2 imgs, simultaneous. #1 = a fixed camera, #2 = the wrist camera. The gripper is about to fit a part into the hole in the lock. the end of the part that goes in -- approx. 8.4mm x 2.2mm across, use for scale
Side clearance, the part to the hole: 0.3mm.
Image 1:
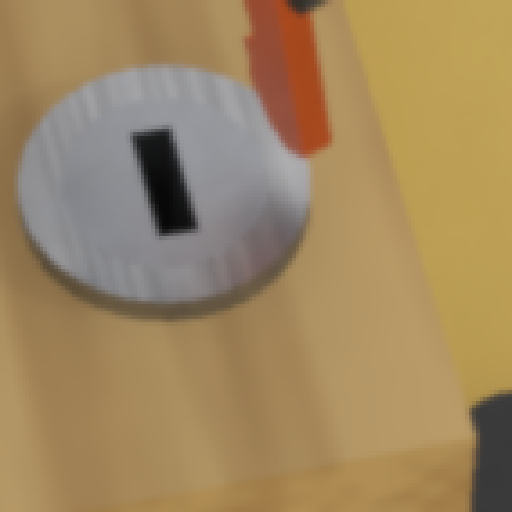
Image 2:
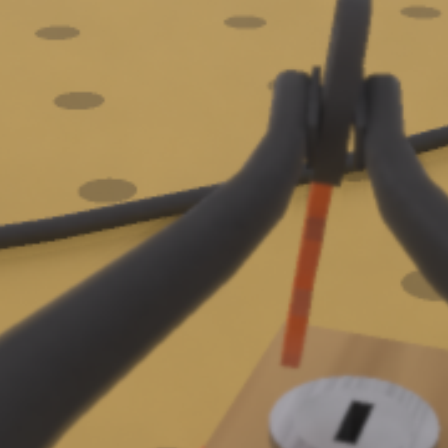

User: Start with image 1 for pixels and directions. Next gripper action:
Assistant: Swing the part's top 6° to the right and 5° away from the viewer, pivoting on its lower end. Turn it 15° clockwise, as seen from its top. Shift the part 9 mm to the left. Then guide it straight in.
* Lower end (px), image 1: x=292, y=129
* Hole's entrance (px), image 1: x=164, y=182
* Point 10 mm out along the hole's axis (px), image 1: x=161, y=93
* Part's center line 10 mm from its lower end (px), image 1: x=278, y=49
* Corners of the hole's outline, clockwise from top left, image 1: x=129, y=134, x=170, y=127, x=199, y=230, x=158, y=238
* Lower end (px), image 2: x=289, y=362
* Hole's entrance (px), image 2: x=354, y=422
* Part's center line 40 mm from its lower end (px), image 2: x=346, y=47
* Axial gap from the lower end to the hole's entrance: 6 mm
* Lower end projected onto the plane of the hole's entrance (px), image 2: x=288, y=402
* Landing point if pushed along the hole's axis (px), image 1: x=291, y=177
